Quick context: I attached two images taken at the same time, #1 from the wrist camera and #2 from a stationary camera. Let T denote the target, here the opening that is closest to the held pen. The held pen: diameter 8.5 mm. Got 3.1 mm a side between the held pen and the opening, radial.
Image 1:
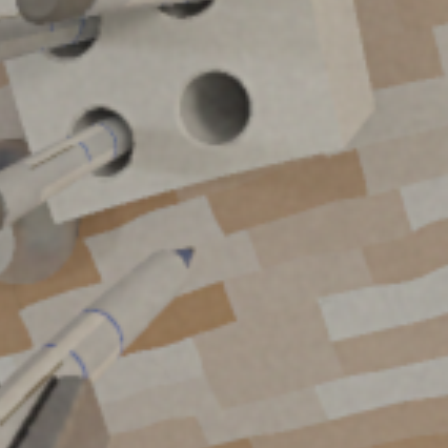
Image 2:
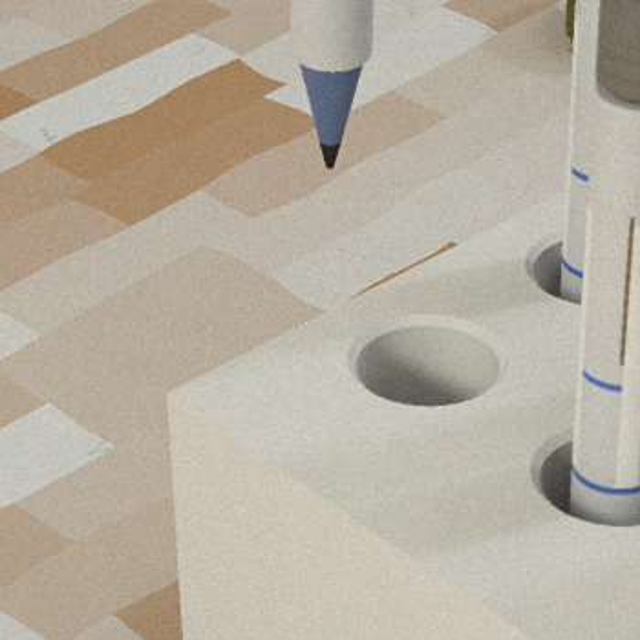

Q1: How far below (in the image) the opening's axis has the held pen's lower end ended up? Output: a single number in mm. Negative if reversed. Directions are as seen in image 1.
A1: 25.2
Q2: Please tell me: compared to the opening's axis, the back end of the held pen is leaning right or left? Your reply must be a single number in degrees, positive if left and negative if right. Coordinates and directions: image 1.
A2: -1
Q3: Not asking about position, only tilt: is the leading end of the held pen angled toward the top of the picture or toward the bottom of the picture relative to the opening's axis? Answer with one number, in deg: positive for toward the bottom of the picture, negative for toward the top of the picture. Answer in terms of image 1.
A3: 4
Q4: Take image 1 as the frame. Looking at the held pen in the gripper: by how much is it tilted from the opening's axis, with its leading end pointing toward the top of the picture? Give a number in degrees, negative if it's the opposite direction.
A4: -4
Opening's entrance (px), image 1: (213, 109)
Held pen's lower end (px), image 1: (192, 249)
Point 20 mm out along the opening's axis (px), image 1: (174, 130)
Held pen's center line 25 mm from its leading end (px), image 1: (142, 293)
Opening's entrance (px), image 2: (427, 359)
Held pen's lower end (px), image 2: (329, 167)
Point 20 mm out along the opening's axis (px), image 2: (430, 188)
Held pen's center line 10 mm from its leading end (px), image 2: (331, 87)
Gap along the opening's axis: 8.6 mm
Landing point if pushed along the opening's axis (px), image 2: (330, 235)
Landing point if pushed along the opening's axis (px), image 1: (206, 234)
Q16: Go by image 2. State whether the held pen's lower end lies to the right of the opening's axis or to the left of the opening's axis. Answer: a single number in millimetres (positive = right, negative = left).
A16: -10.2
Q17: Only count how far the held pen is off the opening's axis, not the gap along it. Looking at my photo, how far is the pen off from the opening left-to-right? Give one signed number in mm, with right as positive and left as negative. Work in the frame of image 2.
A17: -10.2 mm
